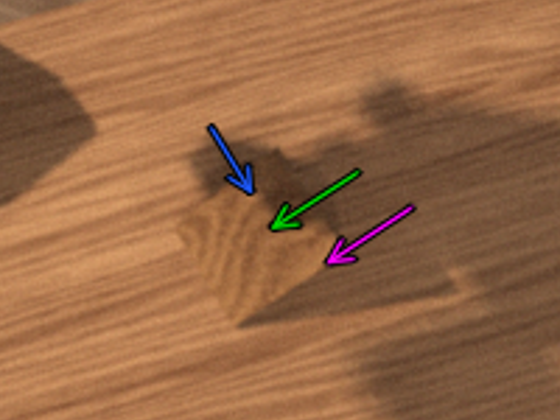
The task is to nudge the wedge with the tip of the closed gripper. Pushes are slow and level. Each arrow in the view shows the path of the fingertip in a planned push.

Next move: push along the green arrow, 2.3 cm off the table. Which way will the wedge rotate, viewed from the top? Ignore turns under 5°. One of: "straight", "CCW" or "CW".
straight

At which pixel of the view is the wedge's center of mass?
(272, 229)

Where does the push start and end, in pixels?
From (357, 172) to (273, 227)
